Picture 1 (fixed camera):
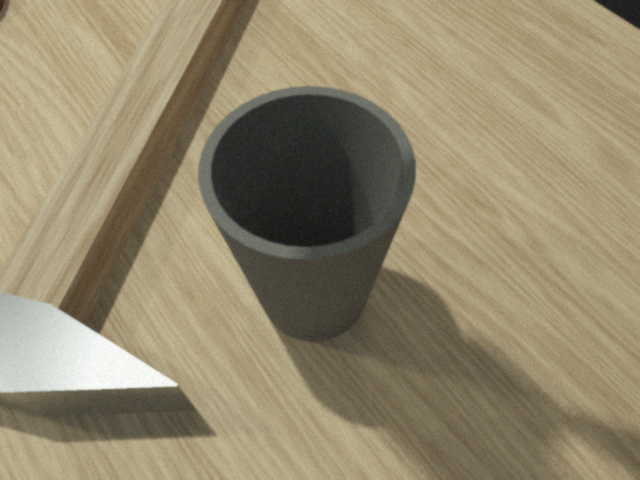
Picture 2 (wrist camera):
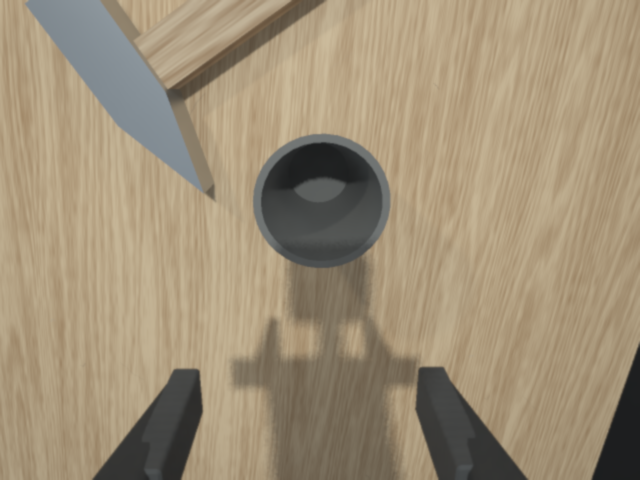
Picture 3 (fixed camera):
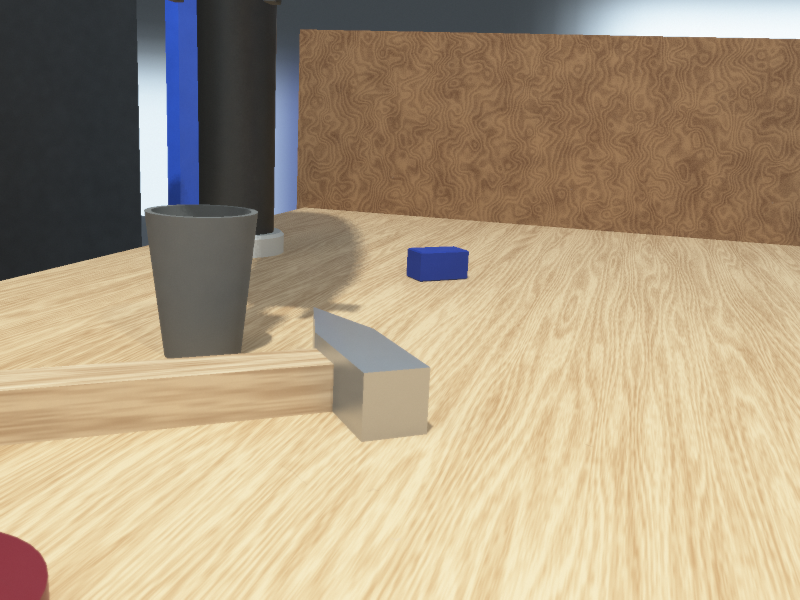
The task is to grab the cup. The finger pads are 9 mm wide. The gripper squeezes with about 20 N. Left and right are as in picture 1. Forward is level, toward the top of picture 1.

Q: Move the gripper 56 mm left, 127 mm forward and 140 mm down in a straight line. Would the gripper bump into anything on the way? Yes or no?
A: No
